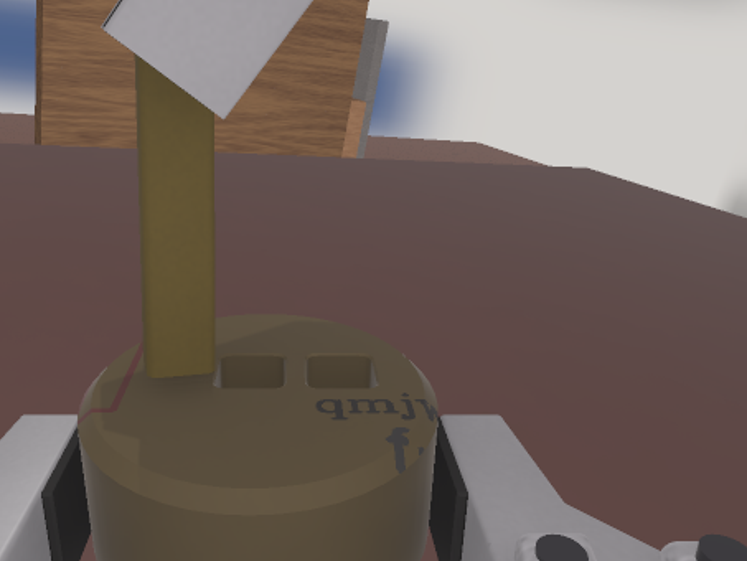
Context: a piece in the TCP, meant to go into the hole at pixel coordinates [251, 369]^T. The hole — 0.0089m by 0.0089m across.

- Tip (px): (178, 363)
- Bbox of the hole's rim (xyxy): [213, 353, 285, 387]
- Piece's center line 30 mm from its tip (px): (174, 128)
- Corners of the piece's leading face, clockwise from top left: (142, 355), (206, 350), (217, 372), (147, 378)
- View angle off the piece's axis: 70°
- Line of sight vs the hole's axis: 61°
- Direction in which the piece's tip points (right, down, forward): [-0.02, 0.98, 0.21]
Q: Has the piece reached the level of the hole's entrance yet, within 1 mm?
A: Yes
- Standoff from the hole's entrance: 1 mm
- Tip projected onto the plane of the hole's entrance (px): (179, 370)
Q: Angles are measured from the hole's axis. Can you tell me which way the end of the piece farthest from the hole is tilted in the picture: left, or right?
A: Right
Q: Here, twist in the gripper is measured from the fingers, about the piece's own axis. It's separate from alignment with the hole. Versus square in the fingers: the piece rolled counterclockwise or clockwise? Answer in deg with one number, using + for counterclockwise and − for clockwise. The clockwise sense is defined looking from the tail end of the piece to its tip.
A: +1
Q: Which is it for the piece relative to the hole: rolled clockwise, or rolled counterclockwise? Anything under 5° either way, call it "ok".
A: Counterclockwise
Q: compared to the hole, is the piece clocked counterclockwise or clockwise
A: counterclockwise
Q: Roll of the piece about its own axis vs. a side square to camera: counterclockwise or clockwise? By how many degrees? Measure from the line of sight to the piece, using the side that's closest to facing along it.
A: Counterclockwise, 7°
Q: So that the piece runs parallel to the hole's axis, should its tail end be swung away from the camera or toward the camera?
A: Toward
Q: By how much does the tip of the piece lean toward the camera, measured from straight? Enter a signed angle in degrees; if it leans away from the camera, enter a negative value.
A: 8°
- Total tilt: 9°
